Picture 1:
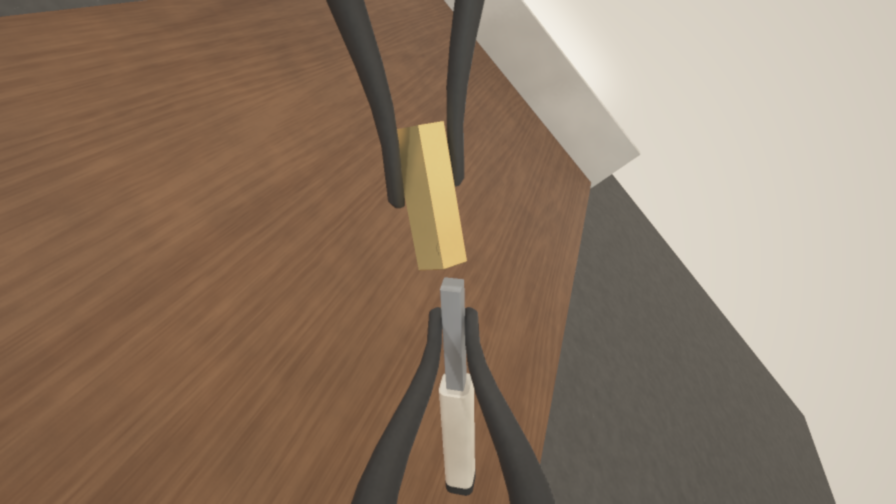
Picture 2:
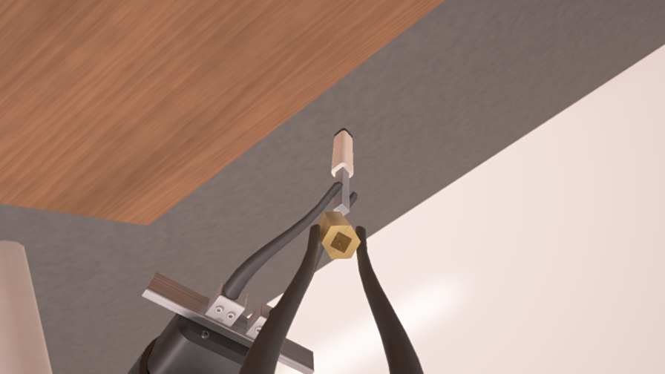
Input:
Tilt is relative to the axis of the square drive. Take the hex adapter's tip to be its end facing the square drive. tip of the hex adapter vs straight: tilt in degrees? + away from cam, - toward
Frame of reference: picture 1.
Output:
-22.9°
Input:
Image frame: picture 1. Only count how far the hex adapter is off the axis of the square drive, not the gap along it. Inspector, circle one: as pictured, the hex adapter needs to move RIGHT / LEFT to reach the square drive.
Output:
Right
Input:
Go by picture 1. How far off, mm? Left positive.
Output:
2.7 mm
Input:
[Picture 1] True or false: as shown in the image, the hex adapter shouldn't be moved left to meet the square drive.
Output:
True
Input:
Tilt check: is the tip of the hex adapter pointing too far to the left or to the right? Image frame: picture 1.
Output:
right
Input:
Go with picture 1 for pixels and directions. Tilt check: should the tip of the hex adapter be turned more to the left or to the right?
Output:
left
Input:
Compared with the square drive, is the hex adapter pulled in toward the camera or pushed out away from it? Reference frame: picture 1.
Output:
Pulled in
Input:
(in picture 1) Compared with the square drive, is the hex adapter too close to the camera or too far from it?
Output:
Too close
